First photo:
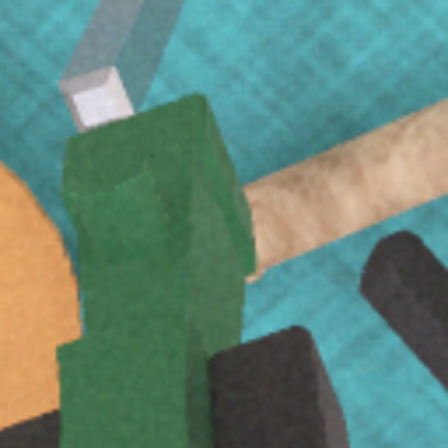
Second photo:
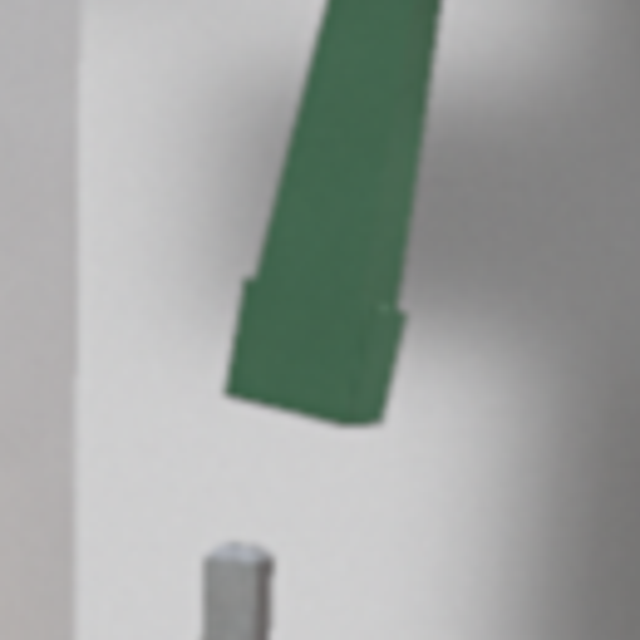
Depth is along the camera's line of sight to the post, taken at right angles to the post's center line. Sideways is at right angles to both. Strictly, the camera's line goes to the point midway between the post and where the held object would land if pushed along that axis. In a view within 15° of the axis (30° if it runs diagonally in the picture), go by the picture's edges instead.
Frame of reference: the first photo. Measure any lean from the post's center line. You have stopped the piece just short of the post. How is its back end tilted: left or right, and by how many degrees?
Right, 8°

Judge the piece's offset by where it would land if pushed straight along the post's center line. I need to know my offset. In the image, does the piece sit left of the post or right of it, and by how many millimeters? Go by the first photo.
Right of it, 7 mm

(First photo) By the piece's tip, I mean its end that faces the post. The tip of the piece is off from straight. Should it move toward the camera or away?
toward

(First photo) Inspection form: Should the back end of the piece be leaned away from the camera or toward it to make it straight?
The back end should be leaned 6° away from the camera.

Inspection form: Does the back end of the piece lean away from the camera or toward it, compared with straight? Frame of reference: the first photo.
The back end leans 6° toward the camera.
